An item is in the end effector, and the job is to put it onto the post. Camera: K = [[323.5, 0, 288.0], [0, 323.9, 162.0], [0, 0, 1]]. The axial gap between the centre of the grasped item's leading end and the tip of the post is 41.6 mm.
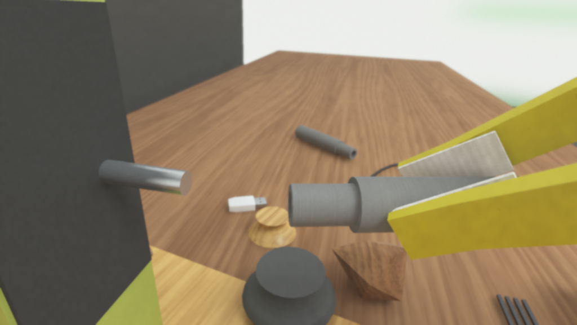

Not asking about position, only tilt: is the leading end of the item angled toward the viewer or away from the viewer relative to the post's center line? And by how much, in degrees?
toward, 15 degrees
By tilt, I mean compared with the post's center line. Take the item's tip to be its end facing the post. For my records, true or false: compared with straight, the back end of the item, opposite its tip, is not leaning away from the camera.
False
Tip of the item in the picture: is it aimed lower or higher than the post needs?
lower
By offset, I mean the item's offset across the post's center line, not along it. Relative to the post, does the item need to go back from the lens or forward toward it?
Forward toward the lens, 1.3 mm.
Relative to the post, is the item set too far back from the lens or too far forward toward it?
Too far back from the lens, 1.3 mm.
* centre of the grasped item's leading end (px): (289, 205)
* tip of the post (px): (186, 183)
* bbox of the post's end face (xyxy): [179, 170, 192, 195]
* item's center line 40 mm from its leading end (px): (393, 204)
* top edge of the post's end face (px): (188, 170)
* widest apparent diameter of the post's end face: 25 px
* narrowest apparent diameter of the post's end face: 12 px
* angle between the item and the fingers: 45 degrees
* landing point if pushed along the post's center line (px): (186, 189)
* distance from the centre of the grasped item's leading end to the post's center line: 2.7 mm
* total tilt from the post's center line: 17 degrees
